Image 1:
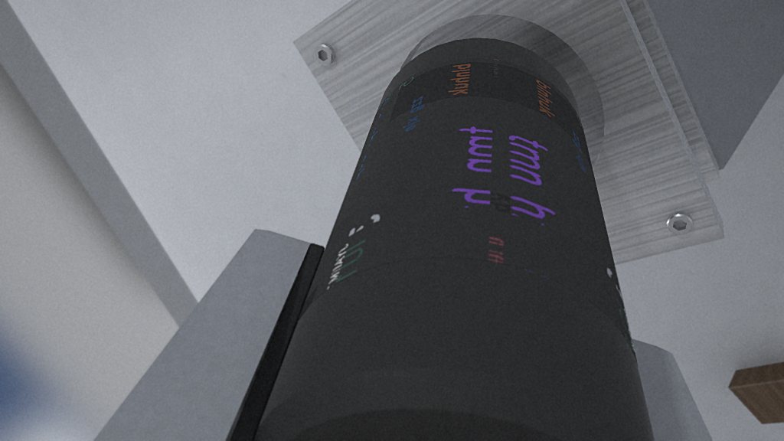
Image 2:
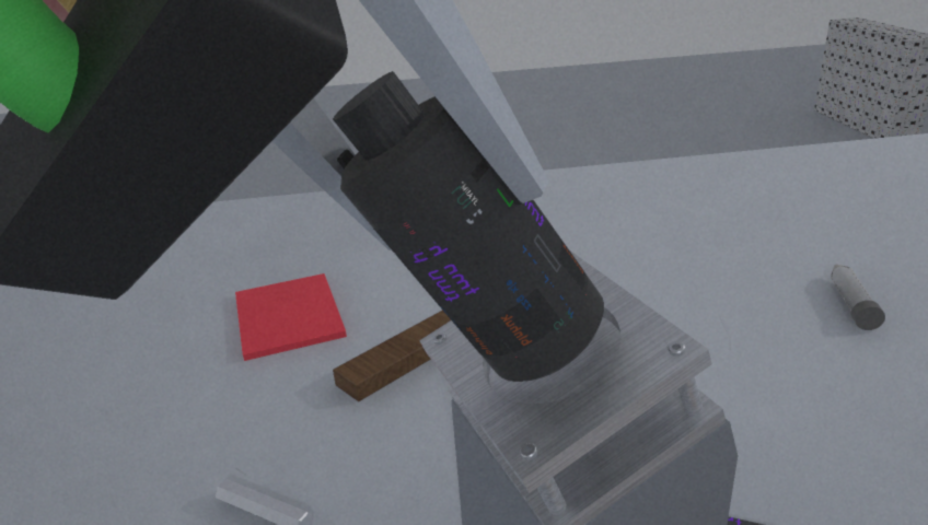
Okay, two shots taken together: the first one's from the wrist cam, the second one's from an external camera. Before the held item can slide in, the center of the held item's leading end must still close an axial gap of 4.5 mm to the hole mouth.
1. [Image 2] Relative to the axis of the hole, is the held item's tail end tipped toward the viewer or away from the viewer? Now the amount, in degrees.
Away, 9°

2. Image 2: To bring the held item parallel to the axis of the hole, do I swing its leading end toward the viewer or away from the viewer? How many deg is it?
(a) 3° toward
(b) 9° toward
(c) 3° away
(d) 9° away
d

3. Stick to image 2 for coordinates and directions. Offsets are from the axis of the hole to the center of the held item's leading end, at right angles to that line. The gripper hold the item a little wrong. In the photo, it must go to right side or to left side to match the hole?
Left side

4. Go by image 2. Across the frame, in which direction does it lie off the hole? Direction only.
right

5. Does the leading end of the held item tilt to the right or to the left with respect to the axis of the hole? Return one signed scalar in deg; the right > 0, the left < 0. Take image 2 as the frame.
13

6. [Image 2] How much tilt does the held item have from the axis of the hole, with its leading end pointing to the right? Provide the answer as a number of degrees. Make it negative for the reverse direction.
13

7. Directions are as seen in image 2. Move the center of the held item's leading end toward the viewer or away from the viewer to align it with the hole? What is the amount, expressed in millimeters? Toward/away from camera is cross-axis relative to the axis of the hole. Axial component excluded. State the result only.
Away, 0.8 mm

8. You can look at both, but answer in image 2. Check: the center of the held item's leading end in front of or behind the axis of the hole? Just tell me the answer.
In front
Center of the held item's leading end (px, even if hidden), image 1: (475, 132)
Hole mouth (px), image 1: (490, 126)
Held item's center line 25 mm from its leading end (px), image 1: (469, 212)
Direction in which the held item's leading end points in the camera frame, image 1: [0.15, -0.60, 0.79]
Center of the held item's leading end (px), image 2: (550, 336)
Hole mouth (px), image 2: (549, 347)
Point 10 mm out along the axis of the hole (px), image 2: (539, 322)
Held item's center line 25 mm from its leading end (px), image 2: (500, 272)
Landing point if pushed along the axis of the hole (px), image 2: (554, 347)
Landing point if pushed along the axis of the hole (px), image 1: (482, 123)
